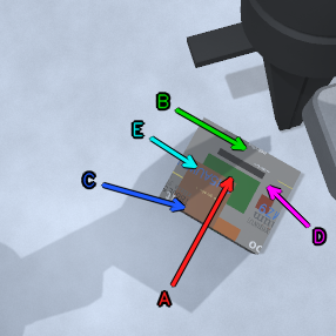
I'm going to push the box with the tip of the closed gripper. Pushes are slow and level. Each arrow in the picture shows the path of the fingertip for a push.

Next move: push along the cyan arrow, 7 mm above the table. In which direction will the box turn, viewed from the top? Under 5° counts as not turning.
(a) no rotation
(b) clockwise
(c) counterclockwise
a
